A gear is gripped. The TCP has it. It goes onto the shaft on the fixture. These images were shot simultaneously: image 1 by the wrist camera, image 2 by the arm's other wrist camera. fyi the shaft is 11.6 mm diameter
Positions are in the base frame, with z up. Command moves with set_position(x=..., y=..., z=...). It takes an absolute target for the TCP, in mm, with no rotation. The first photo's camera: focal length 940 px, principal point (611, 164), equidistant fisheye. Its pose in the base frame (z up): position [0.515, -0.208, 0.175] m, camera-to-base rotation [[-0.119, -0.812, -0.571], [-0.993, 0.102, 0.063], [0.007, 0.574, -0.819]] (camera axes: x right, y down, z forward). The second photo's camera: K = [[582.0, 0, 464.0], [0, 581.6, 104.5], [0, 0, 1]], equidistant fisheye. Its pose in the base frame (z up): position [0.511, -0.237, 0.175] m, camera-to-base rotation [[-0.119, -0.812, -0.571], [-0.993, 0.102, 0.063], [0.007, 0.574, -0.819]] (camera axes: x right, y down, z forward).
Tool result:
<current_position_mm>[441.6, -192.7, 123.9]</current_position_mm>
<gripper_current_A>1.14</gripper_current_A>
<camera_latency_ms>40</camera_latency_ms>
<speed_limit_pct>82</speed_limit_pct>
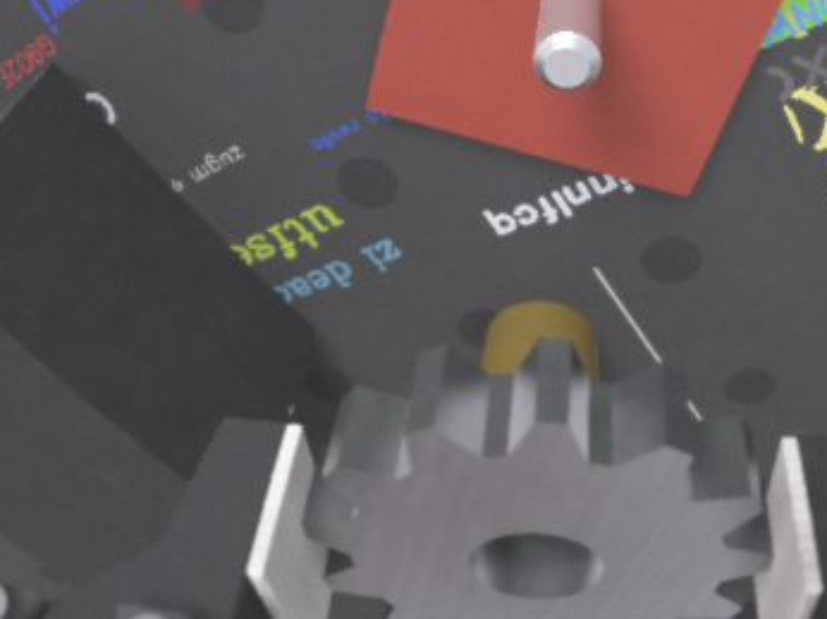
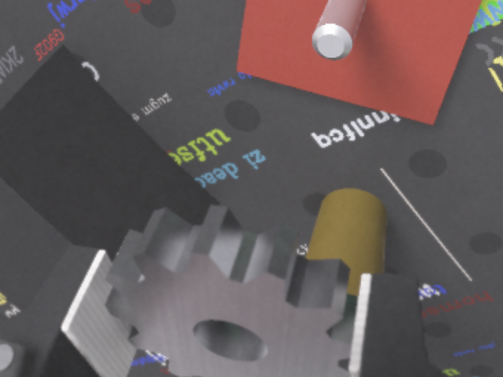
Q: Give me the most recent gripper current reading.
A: 1.14 A
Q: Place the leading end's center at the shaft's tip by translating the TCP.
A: set_position(x=440.4, y=-192.5, z=39.0)
